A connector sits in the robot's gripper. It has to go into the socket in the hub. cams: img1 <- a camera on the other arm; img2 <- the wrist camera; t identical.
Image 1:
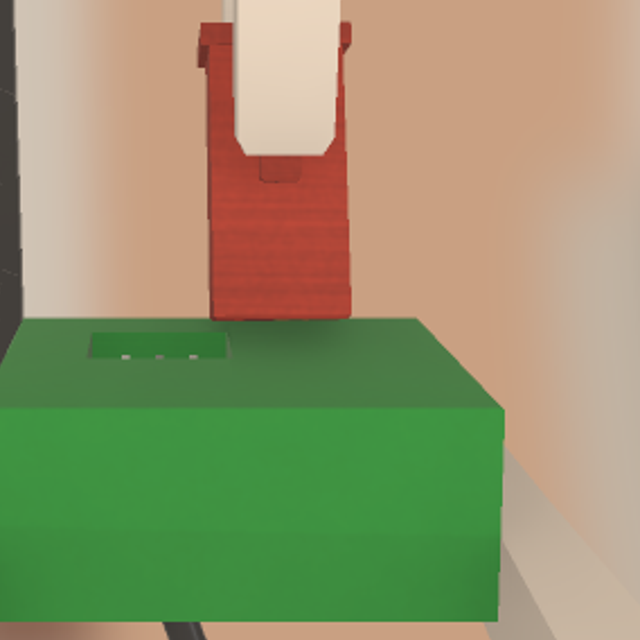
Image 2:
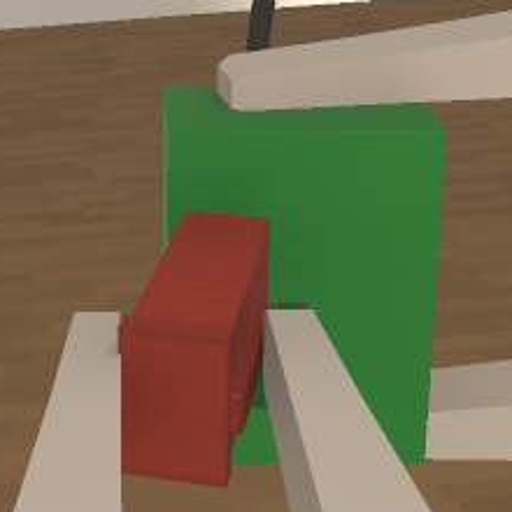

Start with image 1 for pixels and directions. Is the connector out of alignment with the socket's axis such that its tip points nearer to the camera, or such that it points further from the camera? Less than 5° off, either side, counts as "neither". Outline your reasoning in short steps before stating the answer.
If it were straight, the connector would be seen about 76° from end-on
It's seen about 91° from end-on
Its tail end leans 91 - 76 = 15° further from the camera, so its tip points nearer to the camera
Answer: nearer

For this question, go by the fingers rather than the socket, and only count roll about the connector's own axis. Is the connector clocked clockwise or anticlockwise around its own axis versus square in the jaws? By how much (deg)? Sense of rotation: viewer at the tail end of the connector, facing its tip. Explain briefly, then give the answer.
Across its tip, its midline runs from [211, 320] to [344, 319]
Square in the fingers, that would run from [211, 320] to [344, 319]
So it's rolled about 0°
Answer: 0°

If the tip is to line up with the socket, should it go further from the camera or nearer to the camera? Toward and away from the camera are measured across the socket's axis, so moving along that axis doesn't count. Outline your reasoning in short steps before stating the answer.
Image 1: tip at [277, 319], socket at [159, 344]
Image 2: tip at [227, 267], socket at [263, 356]
Let g be the gap along the axis, d the offset away from image 1's camera, and s the offset to the right in image 1
s ≈ 10.5 mm
In image 1 it looks 2.2 mm out along the axis: 0.97 g + 0.26 d - 0.01 s = 2.2
In image 2 it looks -1.5 mm across the axis (right is positive): -0.96 d + 0.28 s = -1.5
Solving: g = 1.1 mm, d = 4.6 mm
Answer: nearer

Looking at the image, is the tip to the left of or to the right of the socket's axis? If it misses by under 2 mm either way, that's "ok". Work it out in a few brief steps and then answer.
Tip at [277, 319], socket at [159, 344]
Gap along the axis ≈ 1.2 mm
Pushed straight in, it lands at [277, 332]
Its miss has a component of 118.0 px to the right
Scale that way ≈ 11.27 px/mm
Offset = 118.0 / 11.27 = 10.5 mm
Answer: right

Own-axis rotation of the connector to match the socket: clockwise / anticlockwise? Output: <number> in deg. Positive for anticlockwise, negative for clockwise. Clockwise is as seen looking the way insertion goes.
0
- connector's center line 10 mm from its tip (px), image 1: [275, 209]
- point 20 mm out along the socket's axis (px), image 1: [159, 114]
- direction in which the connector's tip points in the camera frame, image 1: [0.01, 0.99, -0.15]
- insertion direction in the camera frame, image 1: [0.00, 0.99, 0.11]
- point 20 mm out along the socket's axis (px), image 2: [289, 470]
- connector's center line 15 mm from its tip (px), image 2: [199, 339]
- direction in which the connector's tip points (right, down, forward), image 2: [0.24, -0.27, 0.93]
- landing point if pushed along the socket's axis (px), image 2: [226, 262]

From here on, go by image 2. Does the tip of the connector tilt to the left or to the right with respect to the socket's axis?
right

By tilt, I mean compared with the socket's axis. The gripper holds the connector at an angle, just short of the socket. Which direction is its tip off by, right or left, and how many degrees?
Right, 14 degrees
